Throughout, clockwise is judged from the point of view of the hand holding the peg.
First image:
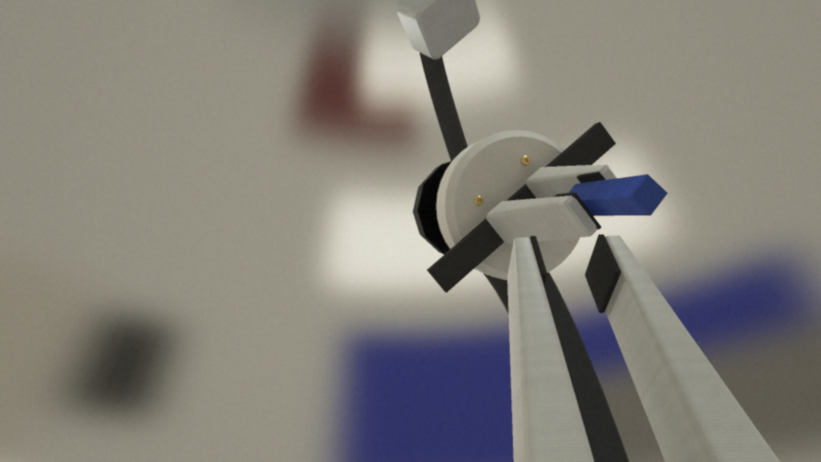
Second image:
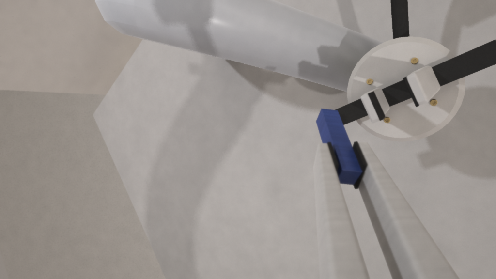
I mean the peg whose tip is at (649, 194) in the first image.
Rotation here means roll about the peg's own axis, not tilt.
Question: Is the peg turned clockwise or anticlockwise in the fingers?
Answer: Clockwise
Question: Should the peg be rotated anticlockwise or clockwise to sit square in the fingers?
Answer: Anticlockwise
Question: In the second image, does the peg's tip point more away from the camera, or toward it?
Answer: Away
